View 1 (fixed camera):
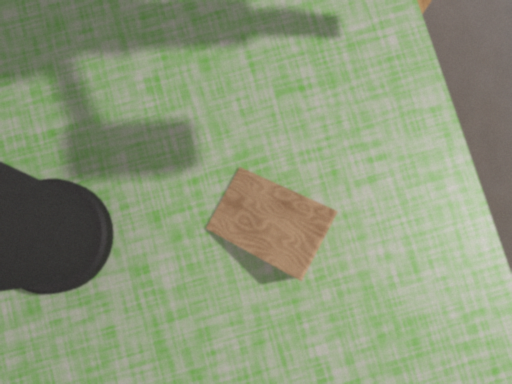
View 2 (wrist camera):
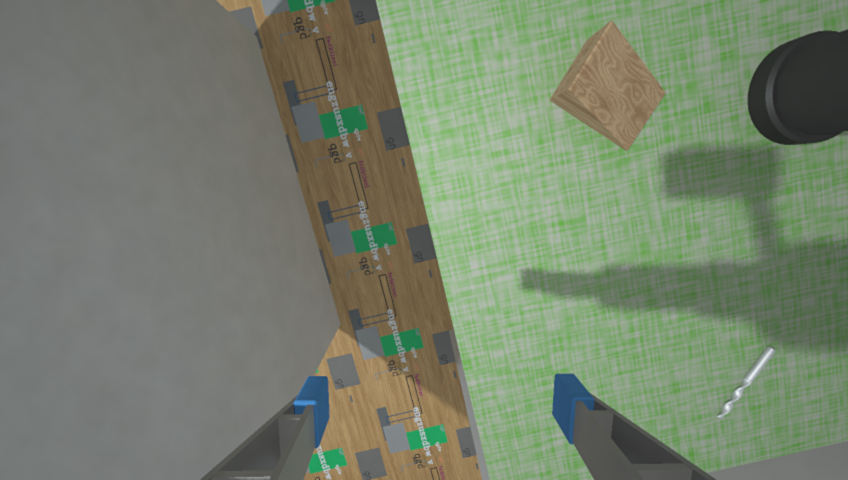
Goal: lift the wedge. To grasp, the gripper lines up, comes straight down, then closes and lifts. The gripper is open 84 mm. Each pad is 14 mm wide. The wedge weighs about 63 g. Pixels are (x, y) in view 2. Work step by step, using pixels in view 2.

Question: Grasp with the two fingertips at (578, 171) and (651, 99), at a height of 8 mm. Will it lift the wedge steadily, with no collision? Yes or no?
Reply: Way in: a finger hits the wedge at (647, 91).
Answer: No
